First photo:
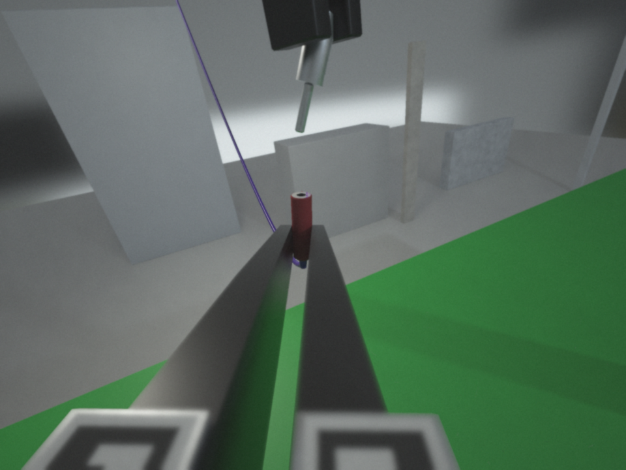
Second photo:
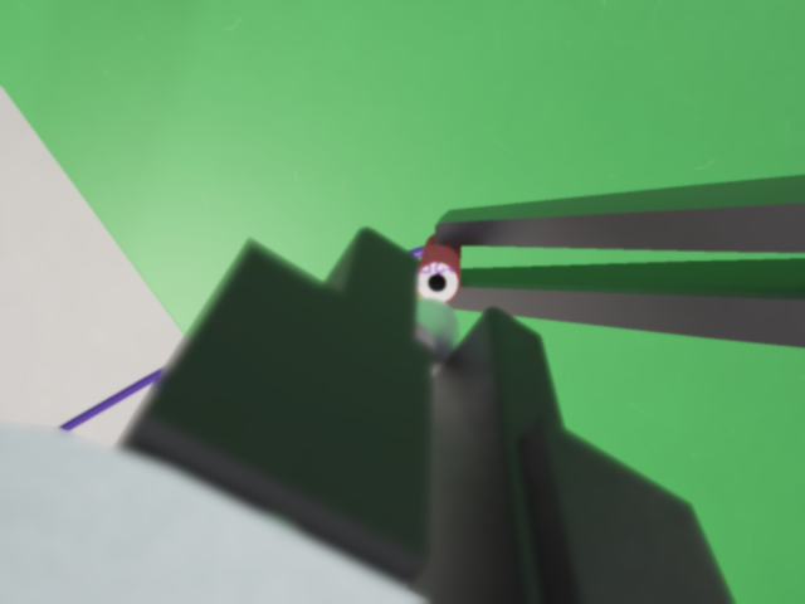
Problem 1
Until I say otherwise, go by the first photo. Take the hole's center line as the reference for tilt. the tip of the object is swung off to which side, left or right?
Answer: left
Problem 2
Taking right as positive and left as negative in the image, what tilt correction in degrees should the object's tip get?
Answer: 14°
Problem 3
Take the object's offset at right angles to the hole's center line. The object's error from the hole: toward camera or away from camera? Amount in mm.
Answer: Toward camera, 1 mm.
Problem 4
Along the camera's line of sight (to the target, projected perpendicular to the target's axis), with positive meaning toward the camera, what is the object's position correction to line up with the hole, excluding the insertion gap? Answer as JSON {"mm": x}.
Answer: {"mm": -1}
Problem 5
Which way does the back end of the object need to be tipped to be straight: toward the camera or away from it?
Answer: The back end needs to be tipped toward the camera.
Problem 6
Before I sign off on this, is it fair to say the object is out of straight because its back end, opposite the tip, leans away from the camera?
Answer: Yes
